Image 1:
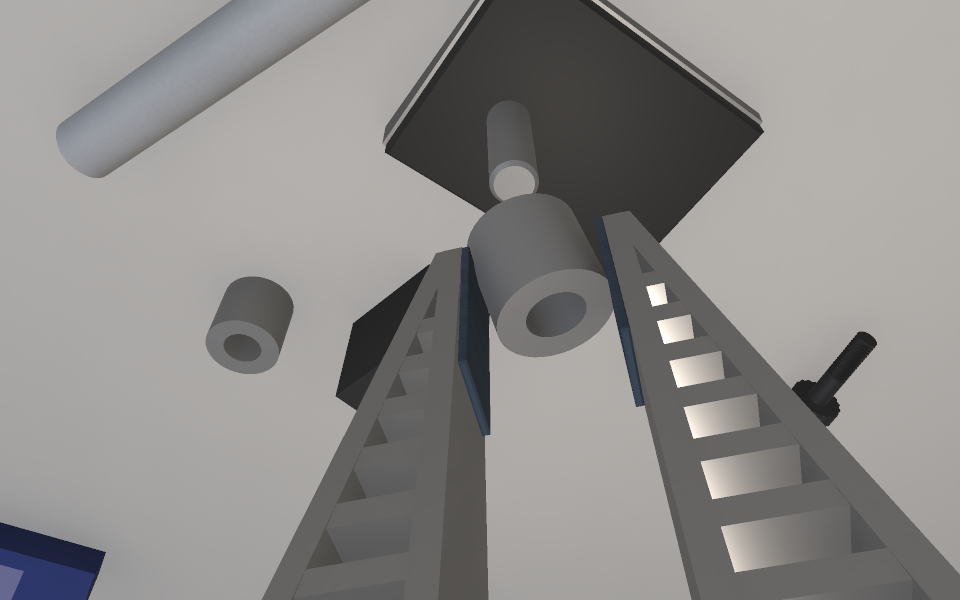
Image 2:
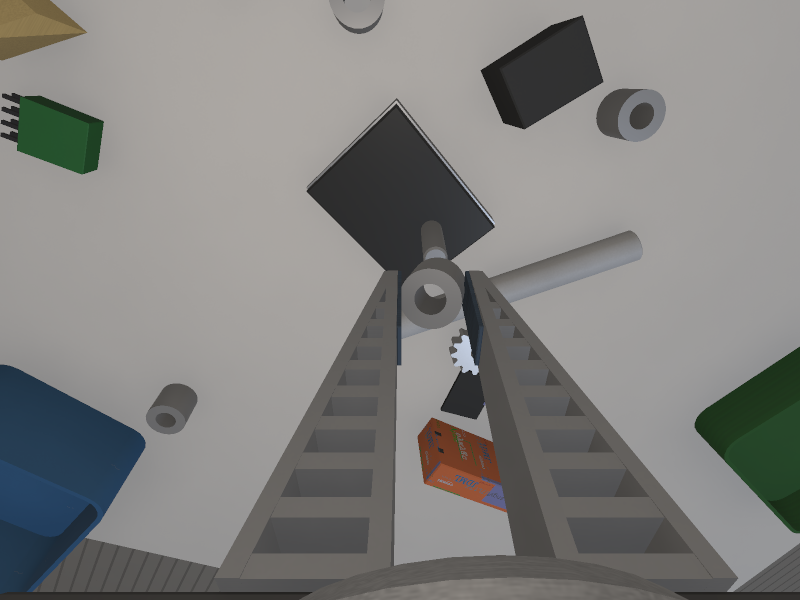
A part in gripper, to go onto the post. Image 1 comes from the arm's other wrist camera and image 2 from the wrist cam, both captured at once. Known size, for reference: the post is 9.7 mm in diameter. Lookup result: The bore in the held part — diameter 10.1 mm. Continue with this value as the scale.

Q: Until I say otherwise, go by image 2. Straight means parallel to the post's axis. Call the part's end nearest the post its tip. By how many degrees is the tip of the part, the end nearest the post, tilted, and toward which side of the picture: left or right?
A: 9° to the right
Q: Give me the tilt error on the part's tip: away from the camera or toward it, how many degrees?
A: Away from the camera, 16°
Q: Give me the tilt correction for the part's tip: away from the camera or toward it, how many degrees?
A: Toward the camera, 16°
